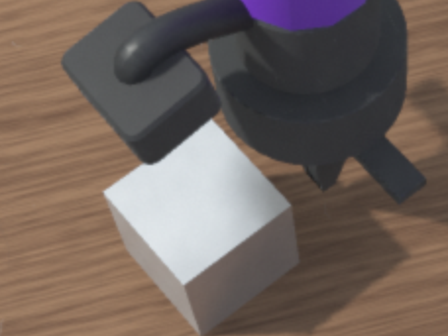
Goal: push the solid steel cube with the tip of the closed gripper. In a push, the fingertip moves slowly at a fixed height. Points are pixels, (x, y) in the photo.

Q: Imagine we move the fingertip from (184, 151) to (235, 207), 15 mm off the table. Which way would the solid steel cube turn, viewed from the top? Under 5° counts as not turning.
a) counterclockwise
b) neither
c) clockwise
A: c
